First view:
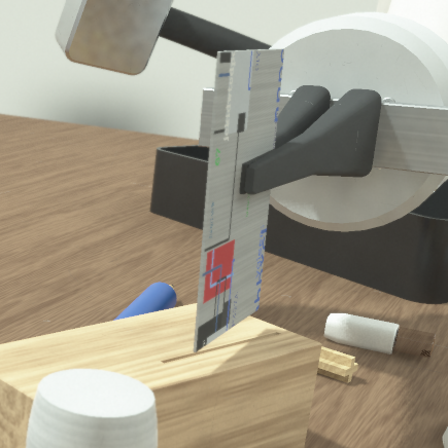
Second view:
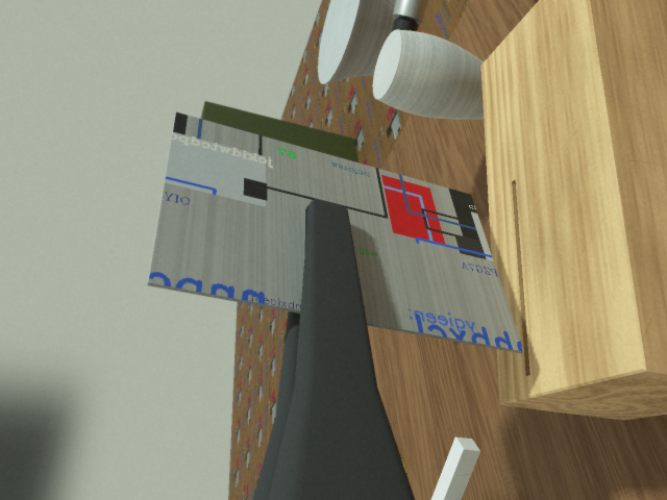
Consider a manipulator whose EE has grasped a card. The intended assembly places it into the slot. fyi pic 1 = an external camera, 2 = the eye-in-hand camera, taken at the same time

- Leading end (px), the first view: (228,329)
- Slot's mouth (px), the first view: (223,346)
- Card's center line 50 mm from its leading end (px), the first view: (242,172)
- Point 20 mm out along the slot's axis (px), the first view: (231,287)
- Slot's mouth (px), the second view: (520,271)
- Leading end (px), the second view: (494,265)
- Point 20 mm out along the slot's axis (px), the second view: (453,258)
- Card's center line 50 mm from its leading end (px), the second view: (317,223)
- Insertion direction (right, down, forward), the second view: [0.94, 0.18, 0.29]
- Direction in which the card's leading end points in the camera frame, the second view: [0.92, 0.21, 0.33]
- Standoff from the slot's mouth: 0.7 cm
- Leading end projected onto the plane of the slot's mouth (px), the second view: (515,269)
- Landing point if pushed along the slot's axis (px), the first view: (225,349)
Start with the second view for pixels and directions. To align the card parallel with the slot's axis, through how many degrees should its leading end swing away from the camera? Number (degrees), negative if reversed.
-2
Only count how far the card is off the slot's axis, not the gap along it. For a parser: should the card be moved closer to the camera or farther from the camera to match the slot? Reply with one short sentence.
It should be moved closer to the camera.
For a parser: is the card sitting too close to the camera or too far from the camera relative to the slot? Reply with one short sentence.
It is too far from the camera.
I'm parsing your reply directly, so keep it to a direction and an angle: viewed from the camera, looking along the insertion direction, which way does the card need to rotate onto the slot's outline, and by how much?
clockwise 20°
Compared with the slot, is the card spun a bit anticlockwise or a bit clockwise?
anticlockwise
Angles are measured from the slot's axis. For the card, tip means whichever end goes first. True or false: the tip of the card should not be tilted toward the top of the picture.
False
